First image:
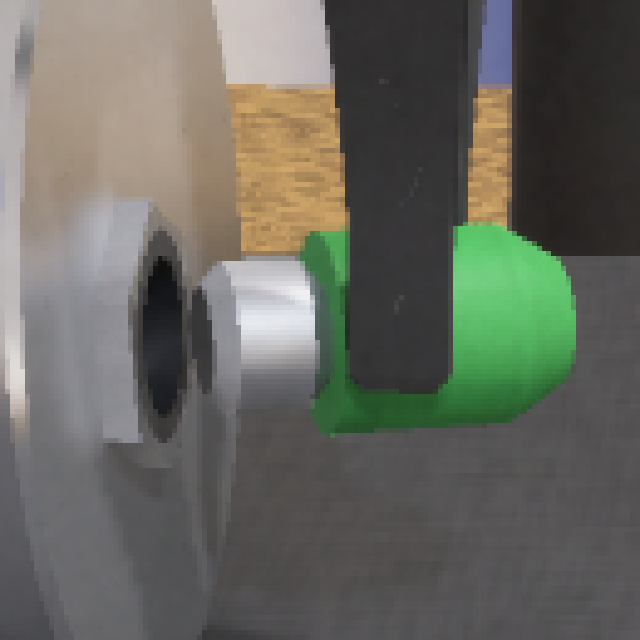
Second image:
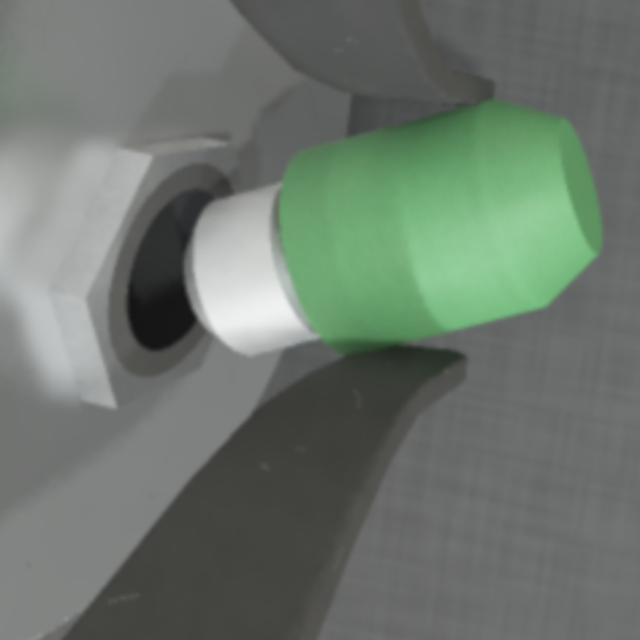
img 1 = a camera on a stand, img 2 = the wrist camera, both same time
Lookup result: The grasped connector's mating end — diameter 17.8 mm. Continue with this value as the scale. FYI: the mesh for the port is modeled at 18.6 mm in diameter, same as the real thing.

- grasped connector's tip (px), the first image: x=201, y=340
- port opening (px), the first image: x=163, y=336
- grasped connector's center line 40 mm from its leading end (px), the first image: x=530, y=322
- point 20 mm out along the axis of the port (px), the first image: x=333, y=340
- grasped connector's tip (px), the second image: x=216, y=282
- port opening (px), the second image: x=178, y=269
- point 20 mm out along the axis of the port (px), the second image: x=344, y=304
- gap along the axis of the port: 4.7 mm
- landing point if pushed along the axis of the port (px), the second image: x=178, y=274
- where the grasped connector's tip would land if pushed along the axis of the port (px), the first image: x=162, y=339
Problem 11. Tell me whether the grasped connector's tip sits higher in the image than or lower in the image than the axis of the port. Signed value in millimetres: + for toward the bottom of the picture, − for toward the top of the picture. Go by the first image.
0.3
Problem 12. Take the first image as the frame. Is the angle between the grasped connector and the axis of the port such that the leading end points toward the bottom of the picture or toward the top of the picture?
down
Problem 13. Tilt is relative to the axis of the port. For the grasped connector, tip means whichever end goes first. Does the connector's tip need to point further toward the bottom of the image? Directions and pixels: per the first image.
No
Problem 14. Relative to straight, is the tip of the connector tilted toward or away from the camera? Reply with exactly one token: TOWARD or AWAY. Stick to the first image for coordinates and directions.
TOWARD
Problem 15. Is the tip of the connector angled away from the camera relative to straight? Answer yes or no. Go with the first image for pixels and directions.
no
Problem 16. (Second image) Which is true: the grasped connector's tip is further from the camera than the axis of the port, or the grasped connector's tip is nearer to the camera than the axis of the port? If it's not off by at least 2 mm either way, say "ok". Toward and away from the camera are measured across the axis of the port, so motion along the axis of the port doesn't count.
ok
